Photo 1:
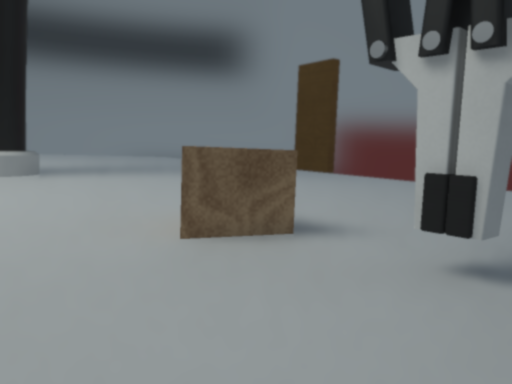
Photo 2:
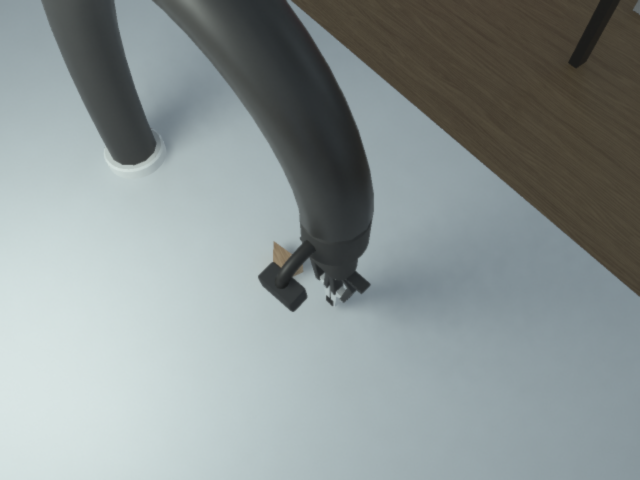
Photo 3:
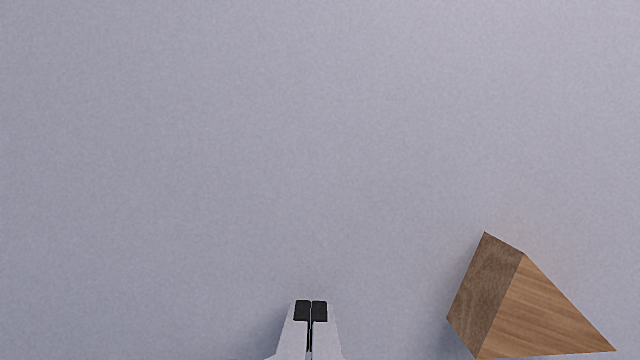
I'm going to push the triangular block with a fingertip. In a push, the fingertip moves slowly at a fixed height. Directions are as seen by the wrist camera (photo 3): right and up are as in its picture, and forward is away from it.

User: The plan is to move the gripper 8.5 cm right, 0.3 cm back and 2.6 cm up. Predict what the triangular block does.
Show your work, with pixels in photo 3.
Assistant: The push goes from (310, 315) to (521, 255).
In photo 3, it goes mostly right.
The center of mass is at (515, 302). Projected to the push's height, it's at (510, 298).
The push's line passes above the center of mass.
Pushing right, above the center of mass, turns it clockwise.
Answer: It slides, and turns clockwise by about 40° (seen from above).
